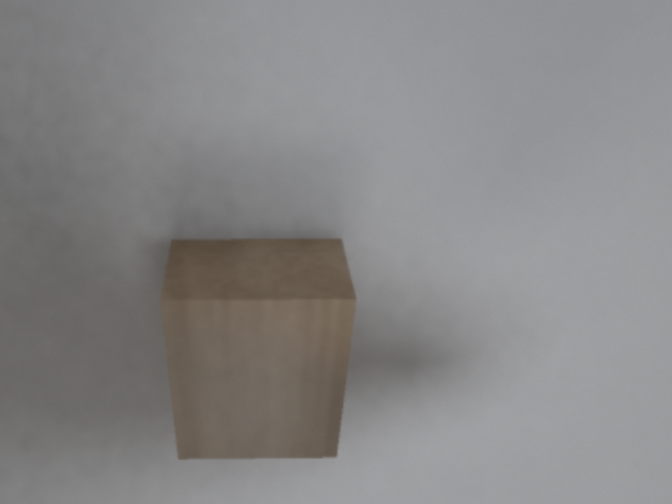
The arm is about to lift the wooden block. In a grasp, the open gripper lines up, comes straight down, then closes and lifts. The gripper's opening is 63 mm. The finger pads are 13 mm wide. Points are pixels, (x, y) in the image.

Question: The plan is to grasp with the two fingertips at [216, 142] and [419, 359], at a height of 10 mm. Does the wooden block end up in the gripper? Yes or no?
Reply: No
